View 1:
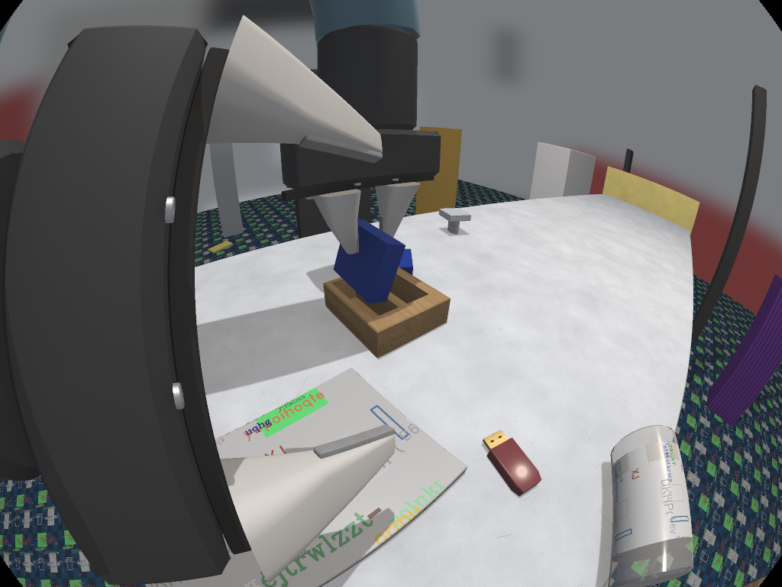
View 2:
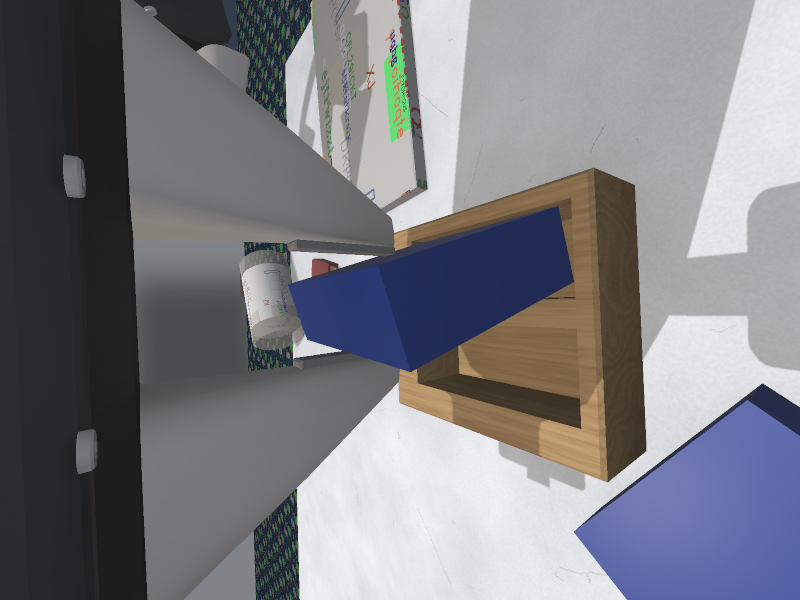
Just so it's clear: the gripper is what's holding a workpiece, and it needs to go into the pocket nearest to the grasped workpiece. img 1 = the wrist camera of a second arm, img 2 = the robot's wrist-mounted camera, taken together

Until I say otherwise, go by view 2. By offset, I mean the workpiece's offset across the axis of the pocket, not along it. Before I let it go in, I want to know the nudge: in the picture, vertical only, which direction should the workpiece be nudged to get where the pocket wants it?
Down
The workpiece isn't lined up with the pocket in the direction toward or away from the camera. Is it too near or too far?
Too near
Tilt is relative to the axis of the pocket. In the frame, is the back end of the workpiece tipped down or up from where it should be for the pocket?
down
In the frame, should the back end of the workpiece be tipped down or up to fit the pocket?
up
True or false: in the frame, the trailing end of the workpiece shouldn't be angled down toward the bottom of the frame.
True
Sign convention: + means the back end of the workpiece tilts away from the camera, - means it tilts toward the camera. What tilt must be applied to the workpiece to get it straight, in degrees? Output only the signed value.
-2
